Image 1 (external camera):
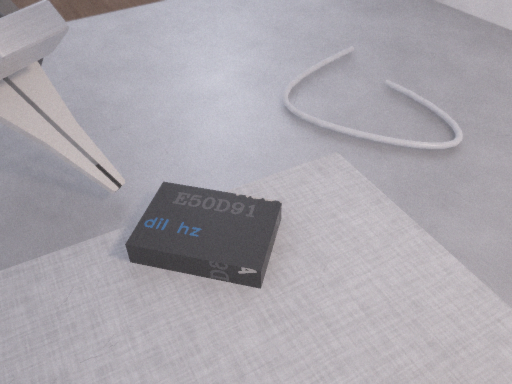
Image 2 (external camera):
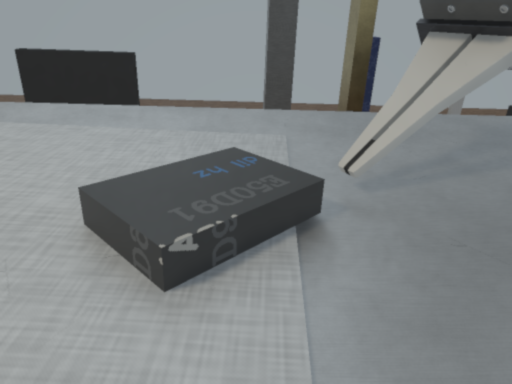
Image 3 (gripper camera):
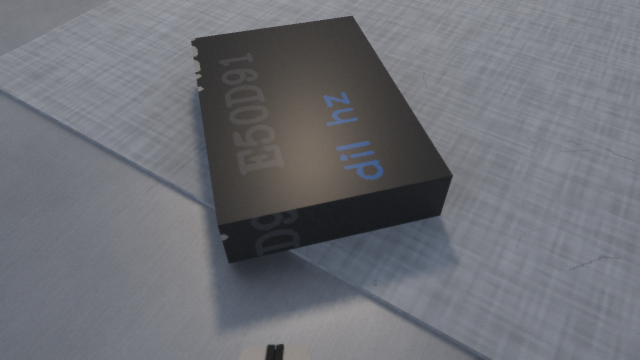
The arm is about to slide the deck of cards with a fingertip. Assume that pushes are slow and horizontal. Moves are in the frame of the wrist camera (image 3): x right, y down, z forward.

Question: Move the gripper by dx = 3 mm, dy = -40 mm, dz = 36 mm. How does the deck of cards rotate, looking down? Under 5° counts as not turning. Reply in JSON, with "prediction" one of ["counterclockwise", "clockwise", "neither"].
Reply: {"prediction": "neither"}

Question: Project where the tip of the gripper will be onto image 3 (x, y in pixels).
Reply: (296, 183)

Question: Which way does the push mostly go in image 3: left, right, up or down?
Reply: up

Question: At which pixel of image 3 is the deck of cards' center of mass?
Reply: (301, 117)
